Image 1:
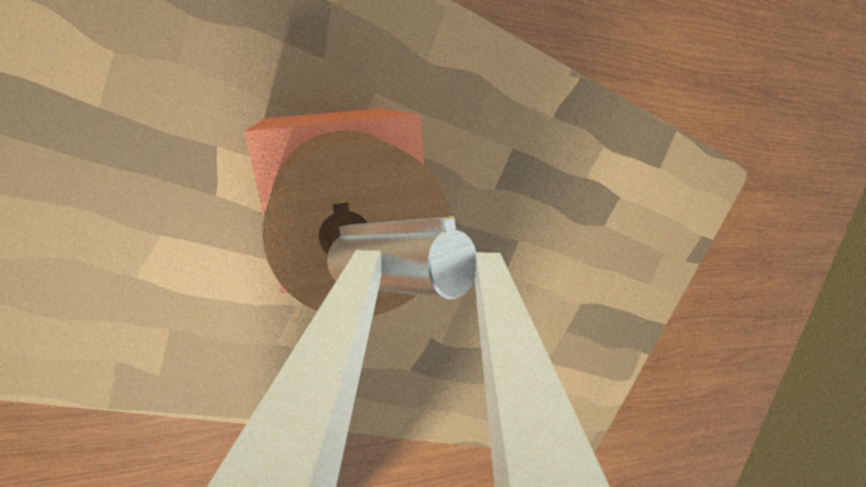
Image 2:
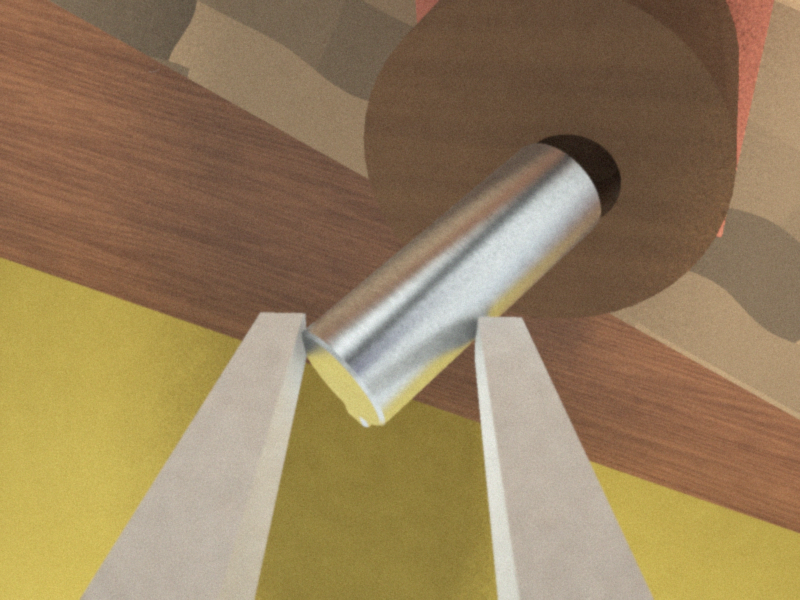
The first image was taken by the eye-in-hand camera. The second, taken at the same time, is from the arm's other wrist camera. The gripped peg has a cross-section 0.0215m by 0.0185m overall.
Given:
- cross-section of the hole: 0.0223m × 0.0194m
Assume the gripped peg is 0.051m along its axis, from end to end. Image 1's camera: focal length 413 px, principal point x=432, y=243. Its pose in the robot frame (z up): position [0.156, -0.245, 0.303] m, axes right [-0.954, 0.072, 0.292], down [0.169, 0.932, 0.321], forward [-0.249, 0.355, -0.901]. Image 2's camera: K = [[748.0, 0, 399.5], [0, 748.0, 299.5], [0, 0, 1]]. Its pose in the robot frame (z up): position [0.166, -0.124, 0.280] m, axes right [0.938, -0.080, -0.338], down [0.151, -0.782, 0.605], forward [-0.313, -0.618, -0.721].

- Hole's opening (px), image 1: x=345, y=236
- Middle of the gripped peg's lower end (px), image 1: x=350, y=260
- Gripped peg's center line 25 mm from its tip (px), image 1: x=394, y=261
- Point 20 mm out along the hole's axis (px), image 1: x=351, y=254
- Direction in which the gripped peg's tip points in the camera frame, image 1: [-0.68, 0.01, 0.73]
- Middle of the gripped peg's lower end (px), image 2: x=558, y=187
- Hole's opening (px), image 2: x=567, y=181
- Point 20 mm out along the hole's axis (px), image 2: x=546, y=240
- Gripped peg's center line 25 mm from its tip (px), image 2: x=459, y=275
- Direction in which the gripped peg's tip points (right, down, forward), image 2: [0.71, -0.62, 0.33]
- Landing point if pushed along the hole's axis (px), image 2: x=570, y=156
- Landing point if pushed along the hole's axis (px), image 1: x=347, y=249
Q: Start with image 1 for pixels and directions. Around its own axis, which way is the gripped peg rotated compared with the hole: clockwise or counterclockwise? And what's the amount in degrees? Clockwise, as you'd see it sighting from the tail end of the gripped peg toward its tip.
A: 3.3 deg clockwise
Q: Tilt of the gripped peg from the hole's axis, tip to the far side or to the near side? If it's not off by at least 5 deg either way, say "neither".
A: Far side
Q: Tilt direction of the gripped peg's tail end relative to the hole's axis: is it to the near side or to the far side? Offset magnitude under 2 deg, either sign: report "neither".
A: Near side
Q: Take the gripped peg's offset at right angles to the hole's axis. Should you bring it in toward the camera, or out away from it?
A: In toward the camera
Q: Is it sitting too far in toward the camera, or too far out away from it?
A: Too far out away from it
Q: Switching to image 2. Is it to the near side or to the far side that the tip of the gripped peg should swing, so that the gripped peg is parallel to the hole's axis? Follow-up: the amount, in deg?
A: 21.1 deg to the far side
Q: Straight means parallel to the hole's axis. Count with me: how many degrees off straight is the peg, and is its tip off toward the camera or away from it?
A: 21.1 degrees, toward the camera.
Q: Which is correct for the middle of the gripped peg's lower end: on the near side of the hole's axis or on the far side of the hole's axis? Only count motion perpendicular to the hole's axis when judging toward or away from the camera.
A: Near side
